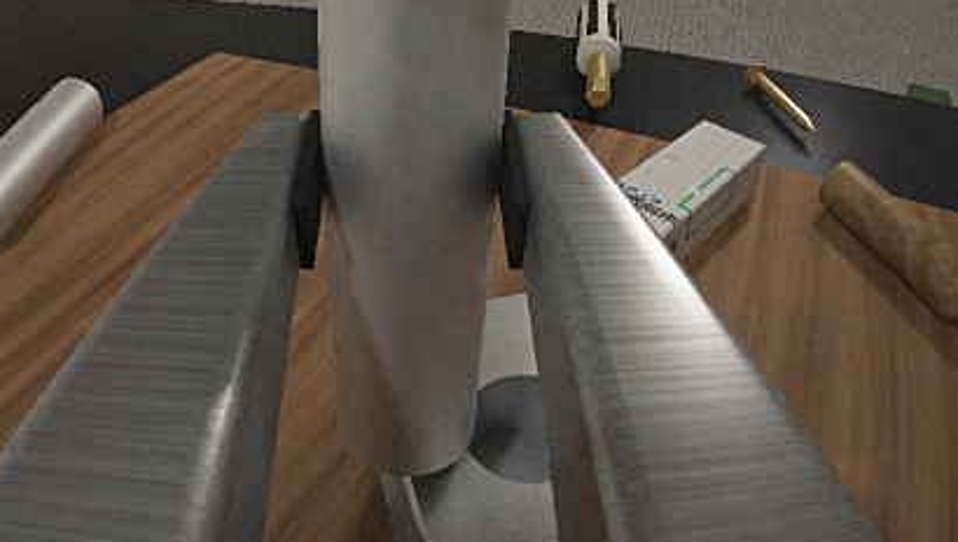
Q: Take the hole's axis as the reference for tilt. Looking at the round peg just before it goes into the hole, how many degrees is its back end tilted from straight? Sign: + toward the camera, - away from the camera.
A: -9°
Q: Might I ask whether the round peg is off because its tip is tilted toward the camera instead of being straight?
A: Yes
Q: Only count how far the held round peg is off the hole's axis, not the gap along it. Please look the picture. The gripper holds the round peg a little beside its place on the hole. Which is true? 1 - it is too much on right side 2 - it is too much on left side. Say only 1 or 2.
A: 2
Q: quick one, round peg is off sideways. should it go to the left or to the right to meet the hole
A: to the right
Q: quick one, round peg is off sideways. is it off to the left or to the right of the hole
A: to the left
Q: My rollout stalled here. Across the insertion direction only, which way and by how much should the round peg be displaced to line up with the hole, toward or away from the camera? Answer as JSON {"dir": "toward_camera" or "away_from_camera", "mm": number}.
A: {"dir": "away_from_camera", "mm": 4.5}
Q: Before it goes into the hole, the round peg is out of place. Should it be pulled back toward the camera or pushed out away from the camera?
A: Pushed out
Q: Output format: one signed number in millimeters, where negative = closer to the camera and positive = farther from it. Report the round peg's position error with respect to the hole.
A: -4.5
